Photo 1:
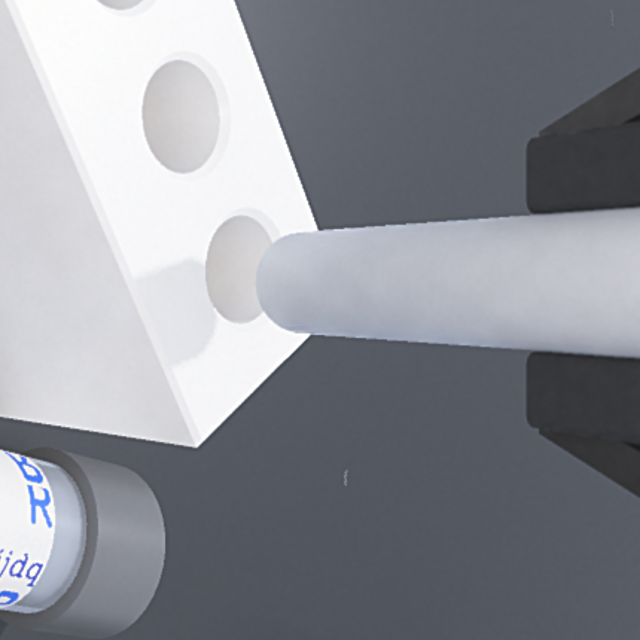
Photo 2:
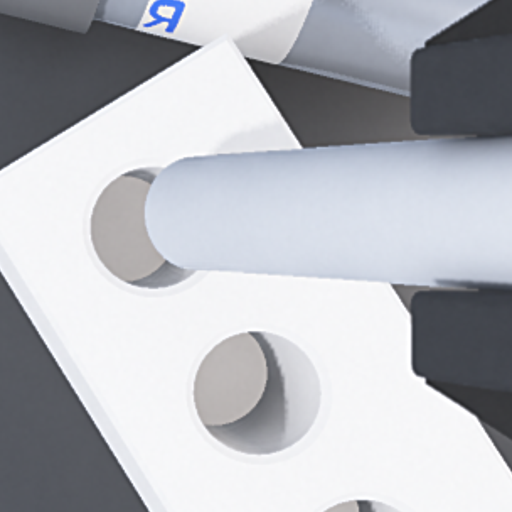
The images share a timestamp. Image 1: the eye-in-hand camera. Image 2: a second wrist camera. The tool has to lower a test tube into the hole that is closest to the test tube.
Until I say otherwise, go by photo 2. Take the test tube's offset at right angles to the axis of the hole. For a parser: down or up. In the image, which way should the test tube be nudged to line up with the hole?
down
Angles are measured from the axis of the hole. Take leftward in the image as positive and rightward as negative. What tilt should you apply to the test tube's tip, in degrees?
-21.9°
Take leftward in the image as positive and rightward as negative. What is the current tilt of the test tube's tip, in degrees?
21.9°
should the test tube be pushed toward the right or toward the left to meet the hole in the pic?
toward the left
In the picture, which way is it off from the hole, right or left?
right
